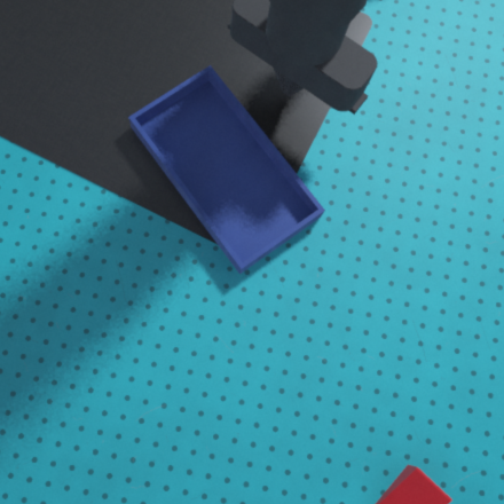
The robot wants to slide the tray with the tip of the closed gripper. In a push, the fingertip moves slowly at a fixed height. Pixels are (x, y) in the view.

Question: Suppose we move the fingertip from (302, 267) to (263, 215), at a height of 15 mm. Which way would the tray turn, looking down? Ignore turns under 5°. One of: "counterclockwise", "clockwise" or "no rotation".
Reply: no rotation

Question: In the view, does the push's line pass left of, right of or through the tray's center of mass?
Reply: Through it

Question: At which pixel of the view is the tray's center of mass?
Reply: (224, 169)

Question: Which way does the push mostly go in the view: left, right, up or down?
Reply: up
